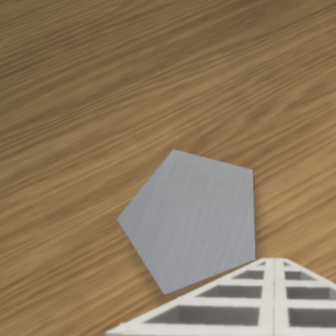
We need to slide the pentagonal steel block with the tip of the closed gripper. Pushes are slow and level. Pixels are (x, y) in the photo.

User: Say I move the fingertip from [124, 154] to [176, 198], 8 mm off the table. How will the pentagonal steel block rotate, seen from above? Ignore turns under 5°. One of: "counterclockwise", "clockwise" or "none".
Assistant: none
